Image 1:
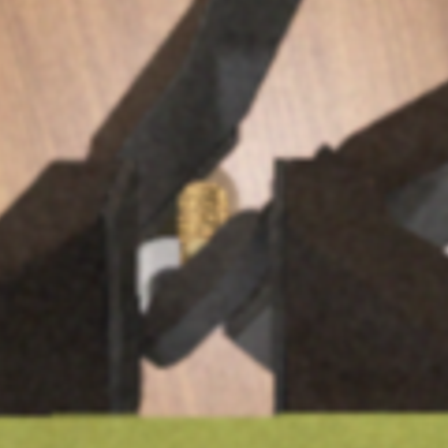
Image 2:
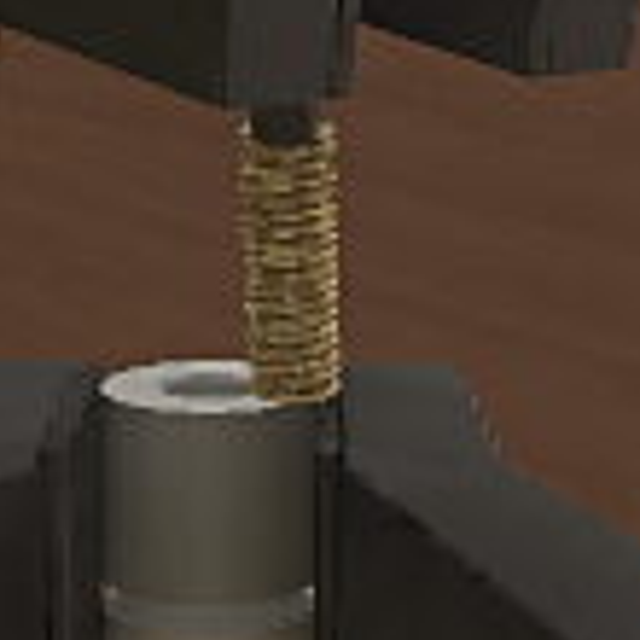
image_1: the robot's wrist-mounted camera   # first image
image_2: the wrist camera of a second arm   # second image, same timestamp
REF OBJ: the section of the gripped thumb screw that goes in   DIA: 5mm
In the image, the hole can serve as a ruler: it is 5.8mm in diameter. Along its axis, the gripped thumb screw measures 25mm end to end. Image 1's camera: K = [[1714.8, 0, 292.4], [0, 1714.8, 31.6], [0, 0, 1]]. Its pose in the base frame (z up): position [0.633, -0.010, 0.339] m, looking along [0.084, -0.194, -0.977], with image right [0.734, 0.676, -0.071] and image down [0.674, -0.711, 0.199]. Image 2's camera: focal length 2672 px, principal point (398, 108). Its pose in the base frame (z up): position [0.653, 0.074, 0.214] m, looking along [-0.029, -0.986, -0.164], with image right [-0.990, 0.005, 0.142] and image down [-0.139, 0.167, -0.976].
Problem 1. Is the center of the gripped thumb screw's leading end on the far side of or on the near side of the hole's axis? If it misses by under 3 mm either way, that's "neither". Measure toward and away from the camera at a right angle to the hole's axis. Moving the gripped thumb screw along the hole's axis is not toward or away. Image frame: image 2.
Near side

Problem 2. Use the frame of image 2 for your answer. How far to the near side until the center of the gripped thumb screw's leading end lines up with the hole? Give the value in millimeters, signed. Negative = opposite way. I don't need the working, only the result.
-10.6

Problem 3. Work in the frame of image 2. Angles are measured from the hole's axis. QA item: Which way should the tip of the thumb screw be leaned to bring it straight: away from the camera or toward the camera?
The tip should be leaned 3° toward the camera.

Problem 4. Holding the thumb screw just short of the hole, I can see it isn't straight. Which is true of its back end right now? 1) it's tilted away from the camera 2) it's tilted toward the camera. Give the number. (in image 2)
2
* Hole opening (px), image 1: (174, 293)
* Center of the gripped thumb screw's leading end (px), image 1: (204, 204)
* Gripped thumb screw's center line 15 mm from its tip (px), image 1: (205, 266)
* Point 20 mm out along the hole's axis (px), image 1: (160, 393)
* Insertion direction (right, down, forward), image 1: [0.00, -0.32, 0.95]
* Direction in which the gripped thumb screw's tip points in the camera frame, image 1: [-0.06, -0.29, 0.96]
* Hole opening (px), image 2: (211, 385)
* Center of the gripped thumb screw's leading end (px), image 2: (293, 390)
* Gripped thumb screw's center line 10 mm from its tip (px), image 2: (289, 204)
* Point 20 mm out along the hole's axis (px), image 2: (211, 32)
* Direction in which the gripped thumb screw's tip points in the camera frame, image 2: [0.01, 0.98, 0.19]
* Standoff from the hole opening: 2.2 mm
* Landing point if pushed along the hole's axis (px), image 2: (293, 431)
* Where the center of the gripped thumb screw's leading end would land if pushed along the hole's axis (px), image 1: (205, 195)

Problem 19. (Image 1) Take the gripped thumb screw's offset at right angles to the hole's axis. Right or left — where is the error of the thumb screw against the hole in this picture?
Right

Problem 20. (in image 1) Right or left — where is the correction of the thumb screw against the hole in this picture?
Left
